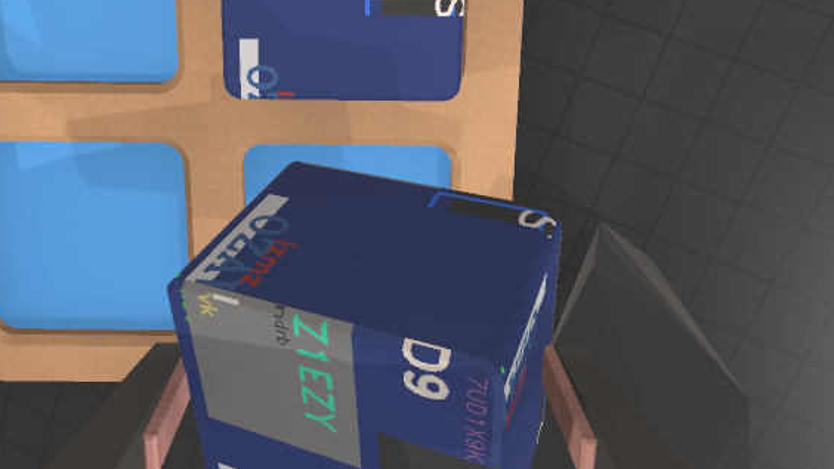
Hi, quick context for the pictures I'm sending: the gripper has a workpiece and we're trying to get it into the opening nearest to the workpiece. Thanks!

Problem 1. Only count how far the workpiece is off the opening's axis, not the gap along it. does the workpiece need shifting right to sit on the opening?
no
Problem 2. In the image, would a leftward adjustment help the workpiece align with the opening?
Yes
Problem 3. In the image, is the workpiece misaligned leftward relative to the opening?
No
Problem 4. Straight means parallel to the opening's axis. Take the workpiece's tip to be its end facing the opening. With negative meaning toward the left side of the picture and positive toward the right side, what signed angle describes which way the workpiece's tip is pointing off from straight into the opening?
+23°
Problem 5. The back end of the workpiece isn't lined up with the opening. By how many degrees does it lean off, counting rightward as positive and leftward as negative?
-23°
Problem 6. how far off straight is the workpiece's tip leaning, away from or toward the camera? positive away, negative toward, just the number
-16°
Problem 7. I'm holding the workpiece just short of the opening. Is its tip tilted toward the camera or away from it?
Toward the camera.
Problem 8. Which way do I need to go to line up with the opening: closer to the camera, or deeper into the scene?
Deeper into the scene.
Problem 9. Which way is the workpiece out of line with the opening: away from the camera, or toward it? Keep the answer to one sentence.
It is out of line toward the camera.
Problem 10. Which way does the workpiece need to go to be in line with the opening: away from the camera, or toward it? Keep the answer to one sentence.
It needs to go away from the camera.
